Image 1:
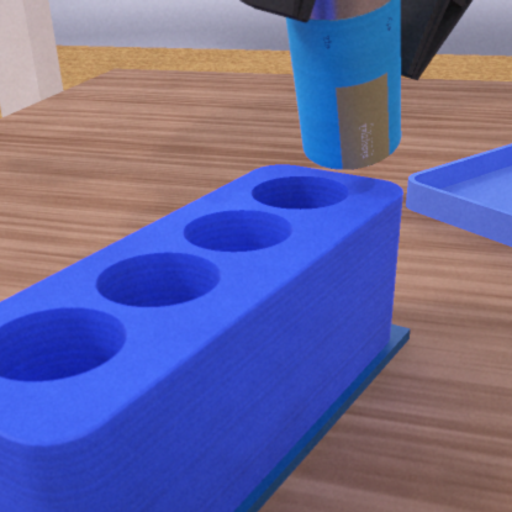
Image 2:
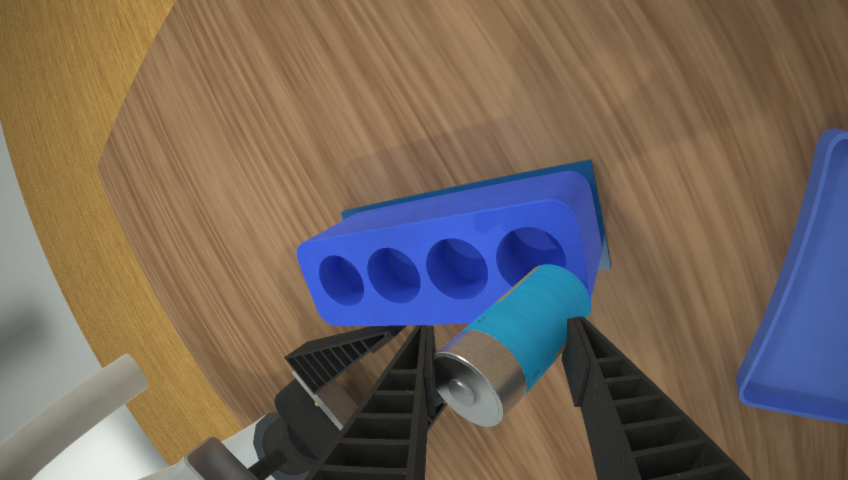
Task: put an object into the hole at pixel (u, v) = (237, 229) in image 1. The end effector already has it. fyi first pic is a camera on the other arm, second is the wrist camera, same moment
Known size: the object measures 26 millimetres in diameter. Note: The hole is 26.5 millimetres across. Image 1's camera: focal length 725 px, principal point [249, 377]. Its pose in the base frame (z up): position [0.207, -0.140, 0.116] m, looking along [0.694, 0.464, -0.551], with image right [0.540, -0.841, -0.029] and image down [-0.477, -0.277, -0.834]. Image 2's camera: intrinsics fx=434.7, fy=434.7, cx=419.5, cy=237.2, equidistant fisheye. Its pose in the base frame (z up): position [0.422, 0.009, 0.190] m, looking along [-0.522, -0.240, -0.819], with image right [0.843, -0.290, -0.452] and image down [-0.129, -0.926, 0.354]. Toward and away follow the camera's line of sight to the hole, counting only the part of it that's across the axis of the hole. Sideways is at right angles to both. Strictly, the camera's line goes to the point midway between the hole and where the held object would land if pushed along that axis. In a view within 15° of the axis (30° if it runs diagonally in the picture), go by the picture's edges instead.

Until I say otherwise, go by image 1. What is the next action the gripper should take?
Swing the object's tail end 7° right and 19° away from the camera, pivoting on its leading end. Move the object 28 mm left and 31 mm towards the camera. Then guide it straight in.
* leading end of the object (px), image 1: [351, 140]
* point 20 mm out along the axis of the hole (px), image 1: [234, 145]
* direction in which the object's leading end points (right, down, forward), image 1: [0.17, 0.61, 0.77]
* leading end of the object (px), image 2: [557, 297]
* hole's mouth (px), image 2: [456, 269]
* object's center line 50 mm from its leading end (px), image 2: [463, 391]
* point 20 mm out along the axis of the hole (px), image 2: [434, 293]
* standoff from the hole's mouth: 12 mm
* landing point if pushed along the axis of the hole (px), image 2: [564, 281]
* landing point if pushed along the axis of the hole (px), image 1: [349, 185]
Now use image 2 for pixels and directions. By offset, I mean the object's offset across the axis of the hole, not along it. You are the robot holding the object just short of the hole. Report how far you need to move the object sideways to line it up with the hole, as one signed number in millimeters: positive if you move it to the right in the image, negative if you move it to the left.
-37 mm
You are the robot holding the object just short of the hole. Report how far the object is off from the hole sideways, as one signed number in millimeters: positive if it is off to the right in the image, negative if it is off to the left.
+37 mm
